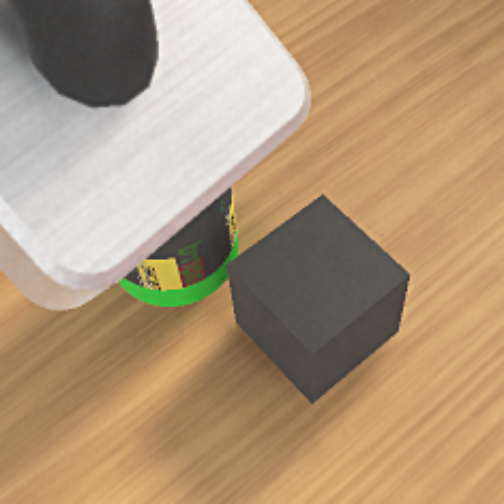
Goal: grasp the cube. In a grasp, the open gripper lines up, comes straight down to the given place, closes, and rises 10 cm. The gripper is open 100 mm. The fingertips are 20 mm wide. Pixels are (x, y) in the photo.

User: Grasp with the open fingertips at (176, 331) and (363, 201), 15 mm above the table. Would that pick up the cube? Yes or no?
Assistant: Yes
